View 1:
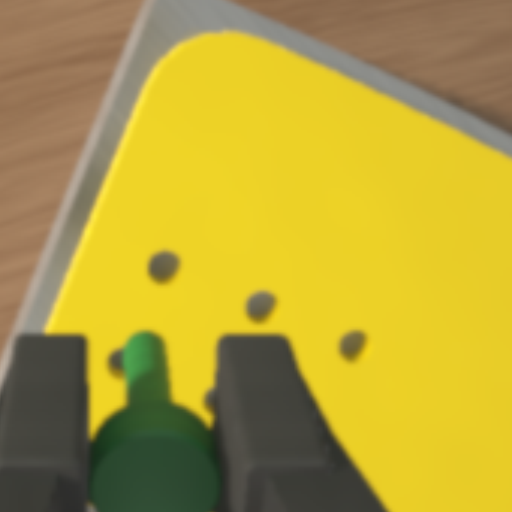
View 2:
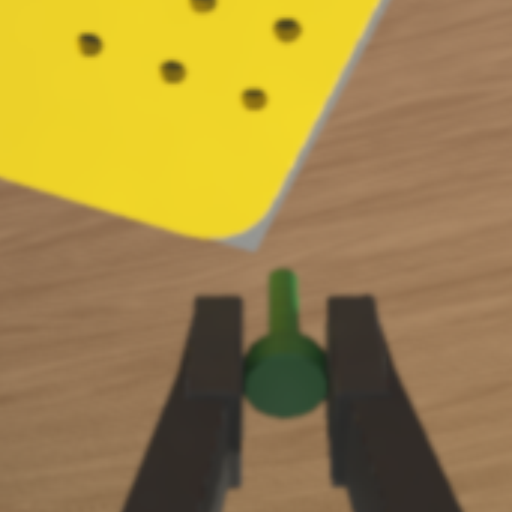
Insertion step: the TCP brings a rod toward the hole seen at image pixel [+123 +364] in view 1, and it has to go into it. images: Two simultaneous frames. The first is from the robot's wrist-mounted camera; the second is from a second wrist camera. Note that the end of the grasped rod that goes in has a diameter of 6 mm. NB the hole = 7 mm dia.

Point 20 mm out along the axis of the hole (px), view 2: (288, 76)
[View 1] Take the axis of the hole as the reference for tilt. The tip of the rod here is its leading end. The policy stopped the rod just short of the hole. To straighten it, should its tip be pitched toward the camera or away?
Its tip should be pitched away from the camera.
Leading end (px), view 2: (282, 280)
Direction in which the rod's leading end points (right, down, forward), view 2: [0.00, -0.44, 0.90]
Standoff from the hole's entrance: 60.7 mm
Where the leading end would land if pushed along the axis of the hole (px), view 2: (279, 106)
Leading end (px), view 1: (145, 349)
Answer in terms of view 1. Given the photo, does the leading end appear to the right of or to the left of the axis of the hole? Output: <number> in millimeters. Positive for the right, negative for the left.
3.7
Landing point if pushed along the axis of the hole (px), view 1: (132, 257)
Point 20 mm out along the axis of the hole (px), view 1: (126, 398)
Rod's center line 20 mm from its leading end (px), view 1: (150, 425)
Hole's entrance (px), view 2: (287, 30)
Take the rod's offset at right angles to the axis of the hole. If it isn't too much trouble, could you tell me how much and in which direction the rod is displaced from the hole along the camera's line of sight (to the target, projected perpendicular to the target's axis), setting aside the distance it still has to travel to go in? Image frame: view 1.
21.4 mm toward the camera
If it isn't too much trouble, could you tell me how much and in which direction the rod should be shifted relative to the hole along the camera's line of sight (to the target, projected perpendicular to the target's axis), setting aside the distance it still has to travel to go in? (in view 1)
21.4 mm away from the camera
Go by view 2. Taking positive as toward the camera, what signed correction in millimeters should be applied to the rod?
+21.6 mm
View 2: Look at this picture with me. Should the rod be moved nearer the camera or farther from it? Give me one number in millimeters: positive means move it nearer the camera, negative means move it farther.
+21.6 mm
